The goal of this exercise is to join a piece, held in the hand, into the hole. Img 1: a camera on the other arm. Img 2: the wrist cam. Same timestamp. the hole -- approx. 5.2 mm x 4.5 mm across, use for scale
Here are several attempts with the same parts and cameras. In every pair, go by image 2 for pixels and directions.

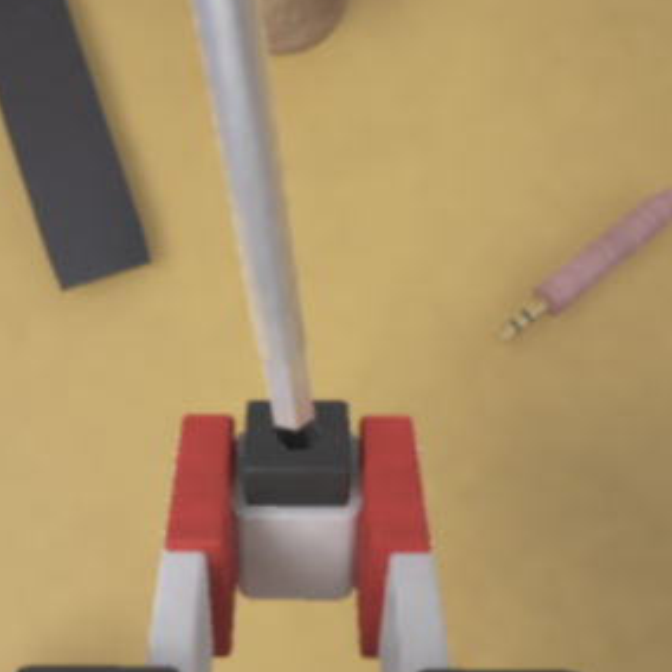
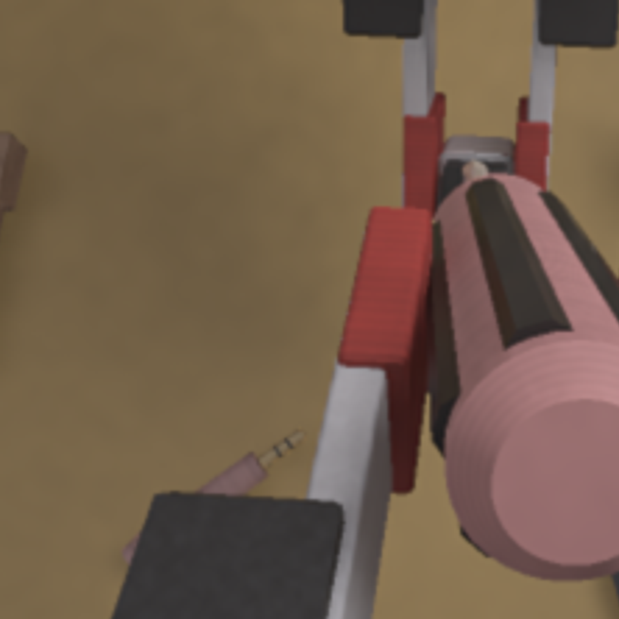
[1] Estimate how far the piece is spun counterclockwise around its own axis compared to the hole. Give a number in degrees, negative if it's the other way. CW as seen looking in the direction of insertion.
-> -20

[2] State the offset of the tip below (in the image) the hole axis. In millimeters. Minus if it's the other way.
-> -7.2

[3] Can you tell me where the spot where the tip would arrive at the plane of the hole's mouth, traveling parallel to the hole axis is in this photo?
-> [477, 159]

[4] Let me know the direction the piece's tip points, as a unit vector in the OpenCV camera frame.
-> [-0.08, -0.21, 0.98]

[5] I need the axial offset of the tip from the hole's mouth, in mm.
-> 10.4 mm

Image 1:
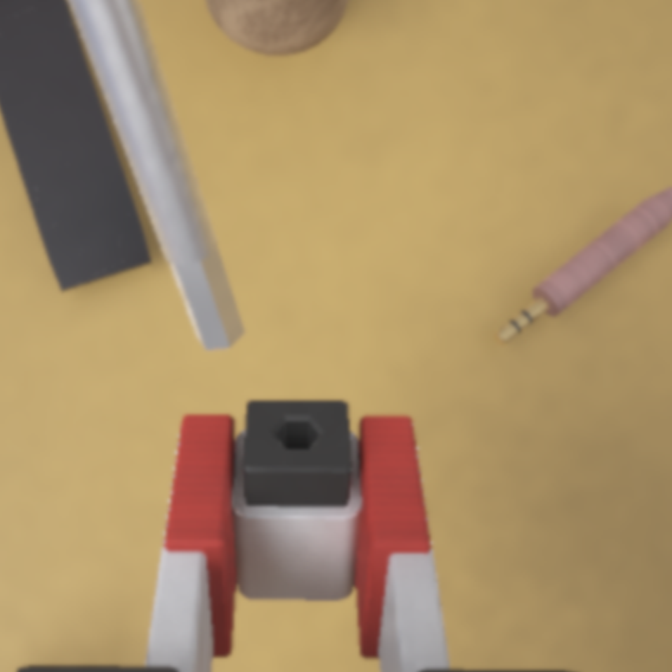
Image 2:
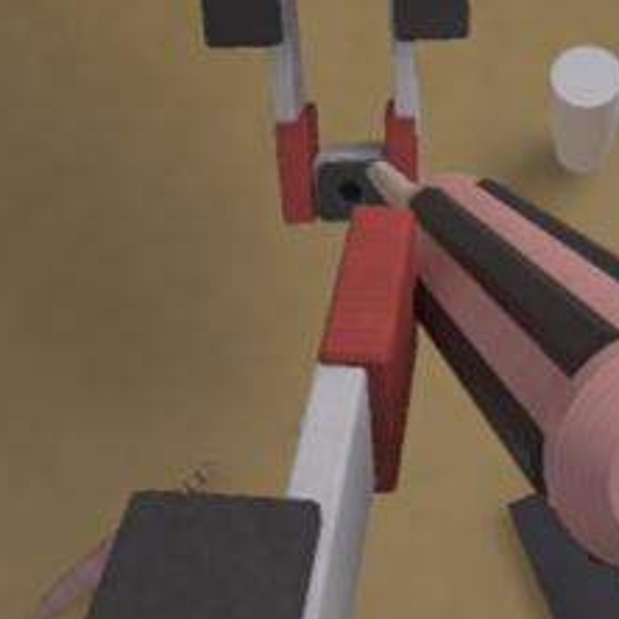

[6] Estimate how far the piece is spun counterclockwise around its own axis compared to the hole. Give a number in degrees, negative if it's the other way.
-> -5

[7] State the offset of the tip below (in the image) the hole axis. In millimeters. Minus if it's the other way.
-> -7.8

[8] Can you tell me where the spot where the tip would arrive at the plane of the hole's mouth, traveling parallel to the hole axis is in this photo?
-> [383, 154]

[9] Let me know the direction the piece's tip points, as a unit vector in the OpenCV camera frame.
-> [-0.27, -0.20, 0.94]

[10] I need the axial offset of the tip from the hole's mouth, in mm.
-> 20.9 mm
